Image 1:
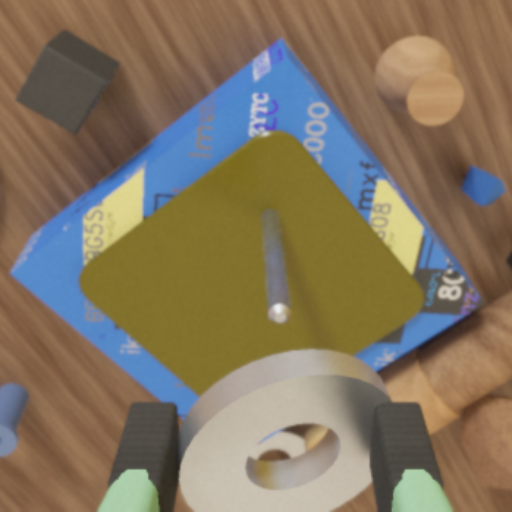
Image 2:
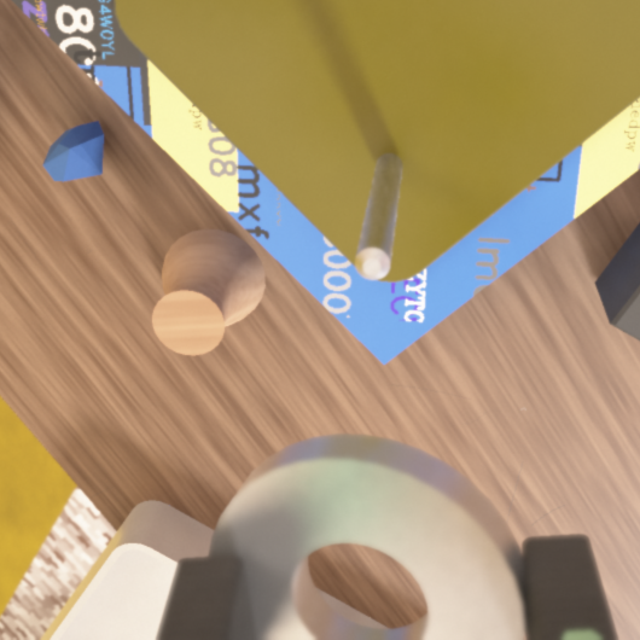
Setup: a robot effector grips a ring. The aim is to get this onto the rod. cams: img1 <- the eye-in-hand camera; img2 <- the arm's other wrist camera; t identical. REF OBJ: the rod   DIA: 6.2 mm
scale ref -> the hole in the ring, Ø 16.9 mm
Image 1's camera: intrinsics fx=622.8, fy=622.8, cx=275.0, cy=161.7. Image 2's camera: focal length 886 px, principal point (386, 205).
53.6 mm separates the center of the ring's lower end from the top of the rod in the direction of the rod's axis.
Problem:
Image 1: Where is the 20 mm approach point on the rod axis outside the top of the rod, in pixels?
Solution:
(285, 370)

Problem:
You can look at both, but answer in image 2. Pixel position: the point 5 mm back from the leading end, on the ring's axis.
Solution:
(360, 599)

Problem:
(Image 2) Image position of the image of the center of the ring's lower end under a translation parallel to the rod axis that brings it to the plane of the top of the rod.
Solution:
(393, 352)

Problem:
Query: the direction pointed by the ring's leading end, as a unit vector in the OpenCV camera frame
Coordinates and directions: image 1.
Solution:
[-0.24, -0.47, 0.85]

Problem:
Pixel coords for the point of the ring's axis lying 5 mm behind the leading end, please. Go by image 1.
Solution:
(292, 453)

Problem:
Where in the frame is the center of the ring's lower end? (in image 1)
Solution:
(285, 429)

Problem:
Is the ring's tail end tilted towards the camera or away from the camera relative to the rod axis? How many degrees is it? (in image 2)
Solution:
Towards, 3.1°

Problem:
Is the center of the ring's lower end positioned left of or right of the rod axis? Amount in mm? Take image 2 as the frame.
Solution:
Right, 5.7 mm

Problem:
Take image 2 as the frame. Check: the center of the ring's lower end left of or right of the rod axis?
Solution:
Right

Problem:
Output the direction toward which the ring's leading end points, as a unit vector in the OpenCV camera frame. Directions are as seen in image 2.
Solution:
[0.25, -0.28, 0.93]

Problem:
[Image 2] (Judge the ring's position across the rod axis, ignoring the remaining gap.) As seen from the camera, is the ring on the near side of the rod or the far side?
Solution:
far

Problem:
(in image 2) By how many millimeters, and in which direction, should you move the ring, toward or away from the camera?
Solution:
16.2 mm toward the camera

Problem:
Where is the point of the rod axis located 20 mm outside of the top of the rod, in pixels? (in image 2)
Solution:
(362, 322)

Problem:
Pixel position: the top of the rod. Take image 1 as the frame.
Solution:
(280, 317)

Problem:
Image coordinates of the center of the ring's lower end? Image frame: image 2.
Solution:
(371, 572)

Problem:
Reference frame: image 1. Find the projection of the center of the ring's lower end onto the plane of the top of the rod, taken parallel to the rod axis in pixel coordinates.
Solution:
(270, 264)

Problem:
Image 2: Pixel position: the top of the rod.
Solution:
(371, 267)

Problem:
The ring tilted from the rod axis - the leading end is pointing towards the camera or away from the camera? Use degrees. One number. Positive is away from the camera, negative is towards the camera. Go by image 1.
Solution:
-6.1

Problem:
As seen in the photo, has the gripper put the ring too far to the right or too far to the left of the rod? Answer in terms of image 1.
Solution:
It has put it too far to the left.
